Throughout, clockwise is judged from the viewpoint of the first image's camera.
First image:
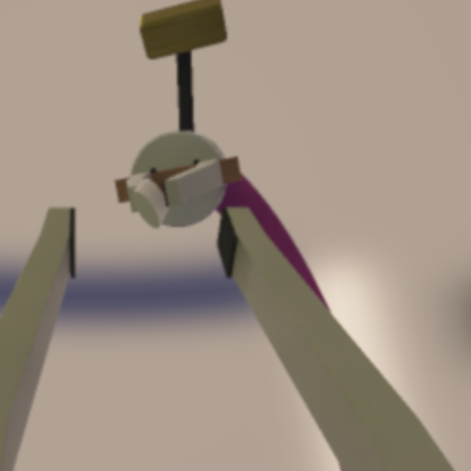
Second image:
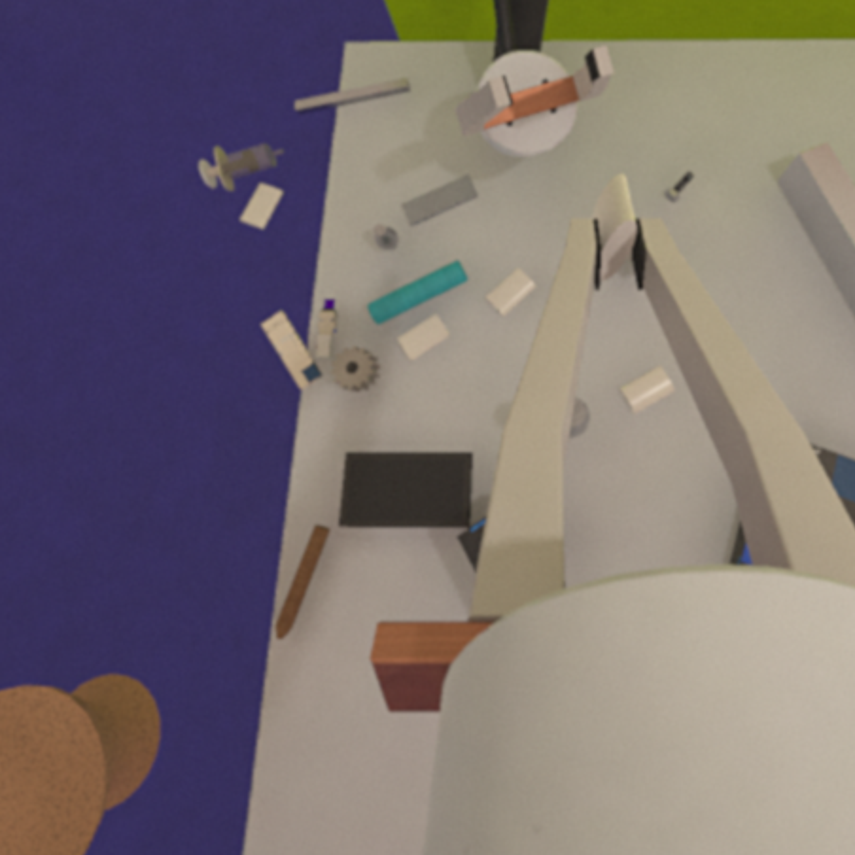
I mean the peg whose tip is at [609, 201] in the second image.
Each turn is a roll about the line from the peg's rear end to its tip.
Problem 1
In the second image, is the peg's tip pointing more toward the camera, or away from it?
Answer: away

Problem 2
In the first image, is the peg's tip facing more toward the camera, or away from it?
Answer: toward

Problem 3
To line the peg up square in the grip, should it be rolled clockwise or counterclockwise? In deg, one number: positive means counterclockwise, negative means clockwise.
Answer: -22
